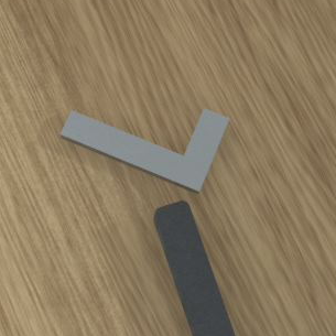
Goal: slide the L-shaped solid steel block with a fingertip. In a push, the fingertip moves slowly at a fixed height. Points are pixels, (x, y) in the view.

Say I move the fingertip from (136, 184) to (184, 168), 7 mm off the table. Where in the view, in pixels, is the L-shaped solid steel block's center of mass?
(153, 148)

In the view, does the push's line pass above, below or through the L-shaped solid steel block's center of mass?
Below it

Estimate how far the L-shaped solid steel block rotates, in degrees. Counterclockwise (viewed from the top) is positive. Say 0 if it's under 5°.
12
